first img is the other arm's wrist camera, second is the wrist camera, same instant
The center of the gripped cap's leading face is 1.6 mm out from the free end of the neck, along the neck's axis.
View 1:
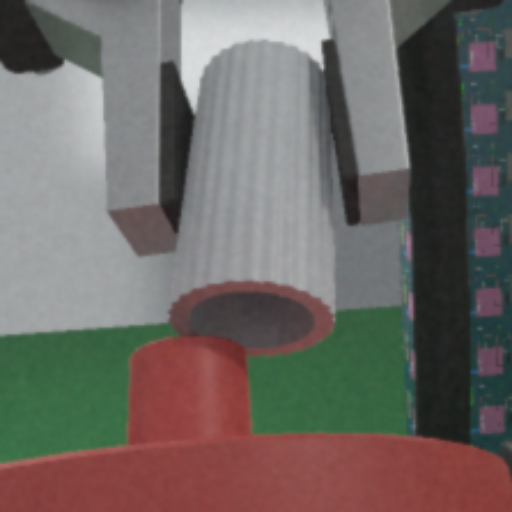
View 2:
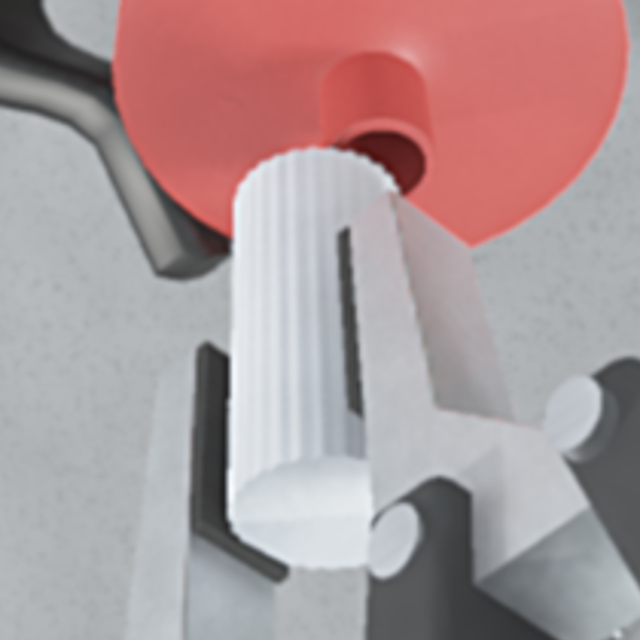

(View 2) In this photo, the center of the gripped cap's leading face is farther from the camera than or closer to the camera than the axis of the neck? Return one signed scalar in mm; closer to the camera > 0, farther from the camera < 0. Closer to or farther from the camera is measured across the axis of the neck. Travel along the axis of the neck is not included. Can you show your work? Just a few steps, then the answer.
View 2: leading end at (317, 205), neck at (380, 166)
View 1: leading end at (252, 322), neck at (189, 356)
Let g be the gap along the axis, d the offset away from view 2's camera, and s the offset to the right in view 2
s ≈ -6.1 mm
In view 2 it looks 3.0 mm out along the axis: 0.65 g + 0.76 d + 0.02 s = 3.0
In view 1 it looks 2.7 mm out along the axis: 0.94 g - 0.19 d - 0.29 s = 2.7
Solving: g = 1.6 mm, d = 2.8 mm
Answer: -2.8
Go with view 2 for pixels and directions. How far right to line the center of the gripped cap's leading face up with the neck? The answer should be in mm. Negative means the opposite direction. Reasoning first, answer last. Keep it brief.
Leading end at (317, 205), neck at (380, 166)
Gap along the axis ≈ 1.6 mm
Pushed straight on, it lands at (316, 193)
Its miss has a component of 65.4 px left
Scale that way ≈ 10.74 px/mm
Offset = 65.4 / 10.74 = 6.1 mm
Answer: +6.1
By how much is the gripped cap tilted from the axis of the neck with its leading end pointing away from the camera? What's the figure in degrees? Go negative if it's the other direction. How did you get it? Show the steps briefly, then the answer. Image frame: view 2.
If it were straight, the gripped cap would be seen about 42° from end-on
It's seen about 49° from end-on
Its back end leans 49 - 42 = 7° farther from the camera, so its leading end points closer to the camera
Answer: -7
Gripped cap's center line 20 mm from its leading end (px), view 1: (261, 155)
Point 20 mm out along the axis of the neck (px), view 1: (187, 179)
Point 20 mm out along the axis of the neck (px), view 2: (397, 331)
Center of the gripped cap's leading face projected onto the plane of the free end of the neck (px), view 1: (253, 338)
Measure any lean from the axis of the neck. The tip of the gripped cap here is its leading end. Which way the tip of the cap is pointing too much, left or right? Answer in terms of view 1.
It points too much to the left.
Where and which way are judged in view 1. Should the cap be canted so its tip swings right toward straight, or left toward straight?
Right
